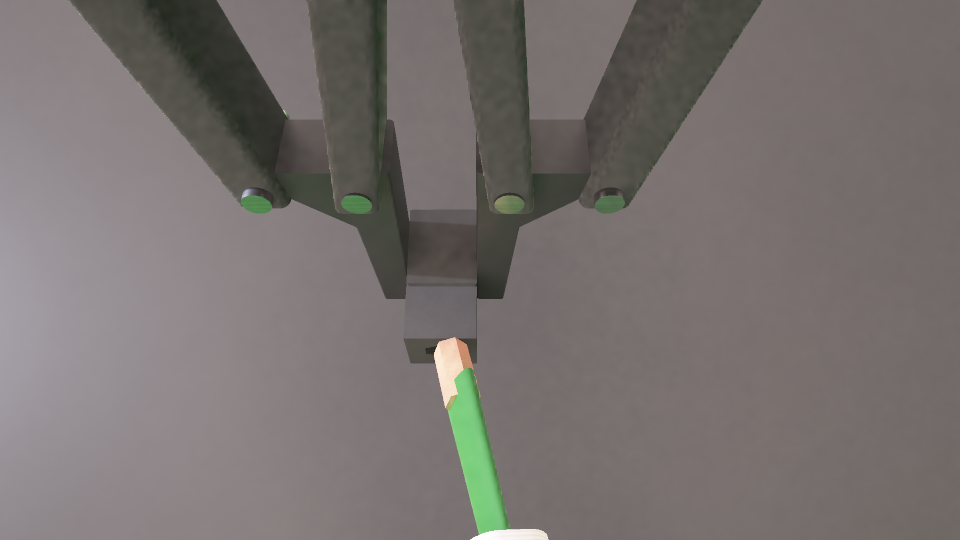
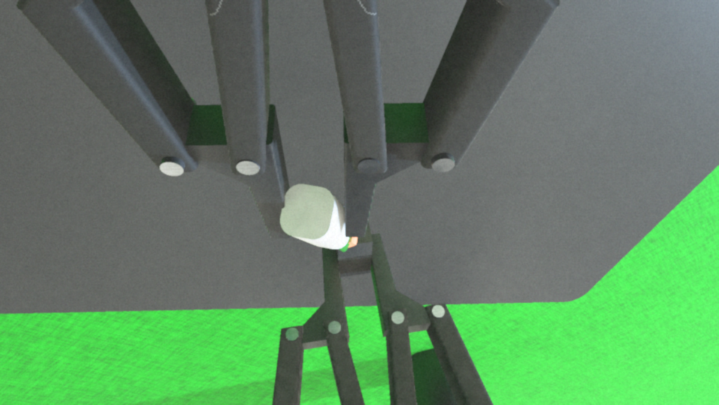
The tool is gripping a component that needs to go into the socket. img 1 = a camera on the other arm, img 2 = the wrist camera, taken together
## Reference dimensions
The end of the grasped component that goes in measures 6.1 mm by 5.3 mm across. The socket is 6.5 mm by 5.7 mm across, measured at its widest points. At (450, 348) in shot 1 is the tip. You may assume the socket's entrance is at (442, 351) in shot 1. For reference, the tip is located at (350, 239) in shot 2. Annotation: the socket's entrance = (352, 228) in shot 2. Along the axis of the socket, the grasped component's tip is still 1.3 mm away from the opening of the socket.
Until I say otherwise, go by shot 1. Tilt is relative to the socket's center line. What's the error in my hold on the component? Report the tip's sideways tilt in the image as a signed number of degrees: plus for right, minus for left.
-11°

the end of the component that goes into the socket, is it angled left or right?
left

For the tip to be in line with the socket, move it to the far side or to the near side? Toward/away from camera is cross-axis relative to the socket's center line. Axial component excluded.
far side

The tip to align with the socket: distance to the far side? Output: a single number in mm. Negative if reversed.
5.5

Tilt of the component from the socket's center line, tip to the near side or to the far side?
far side

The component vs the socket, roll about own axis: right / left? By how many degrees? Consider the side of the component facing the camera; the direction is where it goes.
right, 22°

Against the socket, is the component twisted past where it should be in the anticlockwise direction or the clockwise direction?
clockwise
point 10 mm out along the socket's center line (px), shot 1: (440, 404)
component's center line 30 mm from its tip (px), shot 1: (487, 501)
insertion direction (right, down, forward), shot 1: [0.00, -0.90, 0.44]
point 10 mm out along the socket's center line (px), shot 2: (352, 213)
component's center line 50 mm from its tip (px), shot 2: (321, 220)
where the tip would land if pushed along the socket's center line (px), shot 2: (350, 241)
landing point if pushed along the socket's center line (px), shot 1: (450, 341)

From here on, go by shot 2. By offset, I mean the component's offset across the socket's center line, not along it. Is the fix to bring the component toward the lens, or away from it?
Away from the lens, 5.7 mm.

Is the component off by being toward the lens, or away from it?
Toward the lens, 5.7 mm.
